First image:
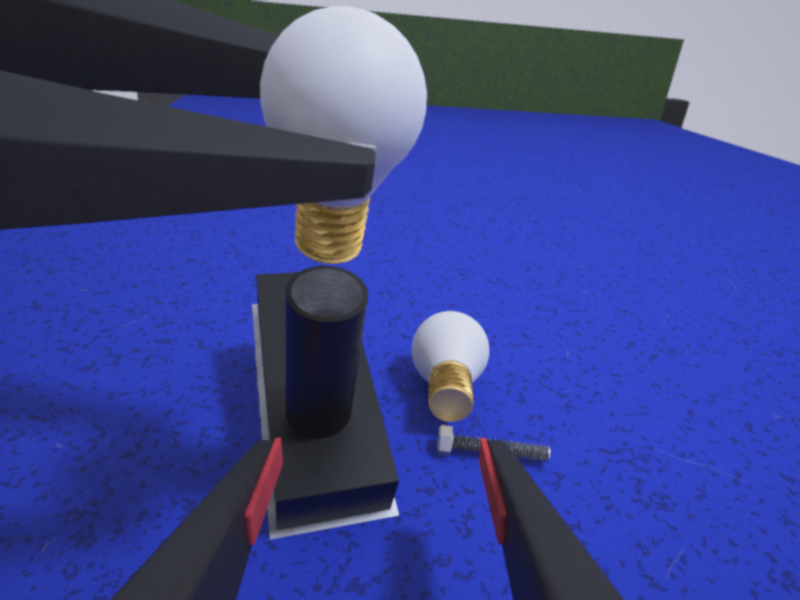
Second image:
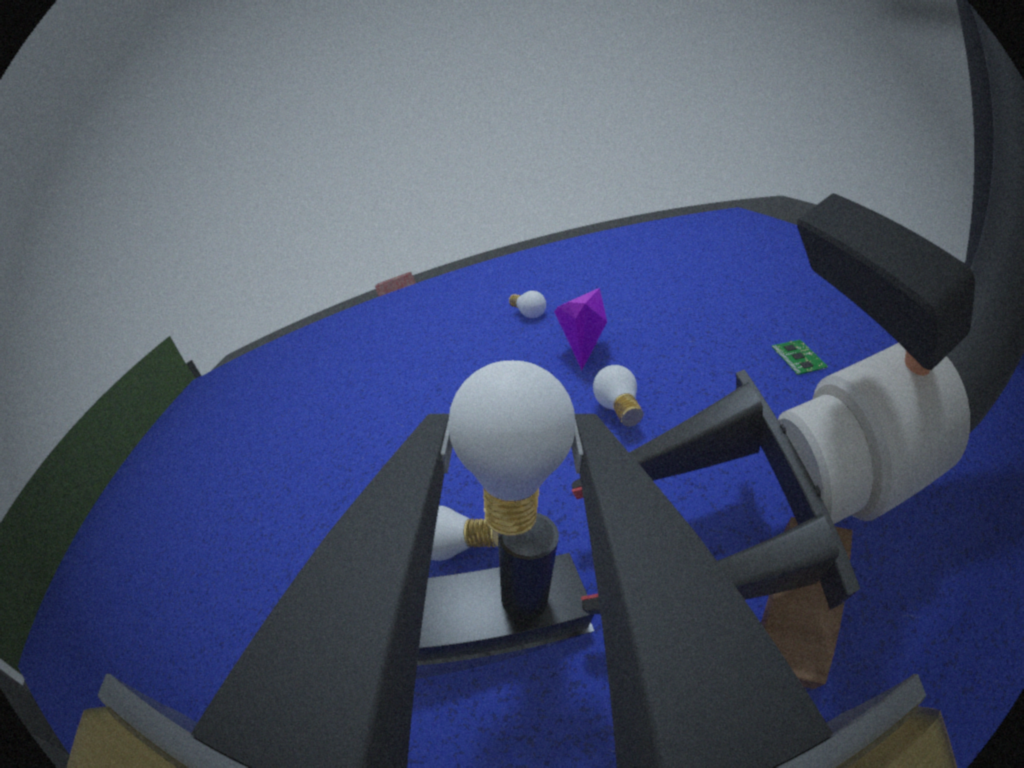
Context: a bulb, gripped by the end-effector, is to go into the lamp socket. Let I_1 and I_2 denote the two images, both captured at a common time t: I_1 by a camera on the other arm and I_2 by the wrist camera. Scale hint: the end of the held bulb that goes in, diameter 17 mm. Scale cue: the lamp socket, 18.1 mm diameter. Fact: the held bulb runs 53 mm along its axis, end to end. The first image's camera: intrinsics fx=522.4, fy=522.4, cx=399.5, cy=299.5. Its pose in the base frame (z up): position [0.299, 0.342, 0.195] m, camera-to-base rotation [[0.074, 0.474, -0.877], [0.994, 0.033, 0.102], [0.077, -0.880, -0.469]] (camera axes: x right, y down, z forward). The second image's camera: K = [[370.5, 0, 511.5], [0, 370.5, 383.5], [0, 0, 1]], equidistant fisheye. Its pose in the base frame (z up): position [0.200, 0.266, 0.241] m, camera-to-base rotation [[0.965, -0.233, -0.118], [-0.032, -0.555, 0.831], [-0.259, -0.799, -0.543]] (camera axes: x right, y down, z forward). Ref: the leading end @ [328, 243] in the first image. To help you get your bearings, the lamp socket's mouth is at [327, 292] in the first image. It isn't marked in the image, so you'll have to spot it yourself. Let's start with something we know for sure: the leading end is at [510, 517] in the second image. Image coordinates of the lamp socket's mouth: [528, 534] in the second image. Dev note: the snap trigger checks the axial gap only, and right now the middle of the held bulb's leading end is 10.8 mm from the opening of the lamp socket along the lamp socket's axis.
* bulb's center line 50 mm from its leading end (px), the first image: [352, 32]
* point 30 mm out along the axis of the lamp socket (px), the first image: [334, 190]
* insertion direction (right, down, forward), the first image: [-0.15, 0.72, 0.68]
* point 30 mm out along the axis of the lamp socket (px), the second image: [531, 473]
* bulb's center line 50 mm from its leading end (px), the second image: [512, 380]
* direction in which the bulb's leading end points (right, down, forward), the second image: [-0.01, 0.88, 0.48]
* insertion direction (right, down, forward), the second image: [0.00, 0.86, 0.51]
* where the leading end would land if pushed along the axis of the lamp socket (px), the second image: [510, 536]
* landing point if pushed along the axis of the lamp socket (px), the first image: [325, 276]
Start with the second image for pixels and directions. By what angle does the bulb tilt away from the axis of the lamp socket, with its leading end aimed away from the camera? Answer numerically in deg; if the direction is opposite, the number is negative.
-2
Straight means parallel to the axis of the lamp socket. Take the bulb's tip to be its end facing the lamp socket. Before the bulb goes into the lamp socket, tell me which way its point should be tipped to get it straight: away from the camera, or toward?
Away
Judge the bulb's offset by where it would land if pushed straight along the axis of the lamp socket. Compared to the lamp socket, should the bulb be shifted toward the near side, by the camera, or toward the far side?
Toward the far side, 1 mm.
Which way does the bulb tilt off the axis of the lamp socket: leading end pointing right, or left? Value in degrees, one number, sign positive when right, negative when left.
-1
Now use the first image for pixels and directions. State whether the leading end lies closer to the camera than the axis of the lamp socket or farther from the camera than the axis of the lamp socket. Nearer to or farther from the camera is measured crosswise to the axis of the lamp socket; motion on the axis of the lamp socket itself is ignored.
farther
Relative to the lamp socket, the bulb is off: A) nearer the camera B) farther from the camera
B
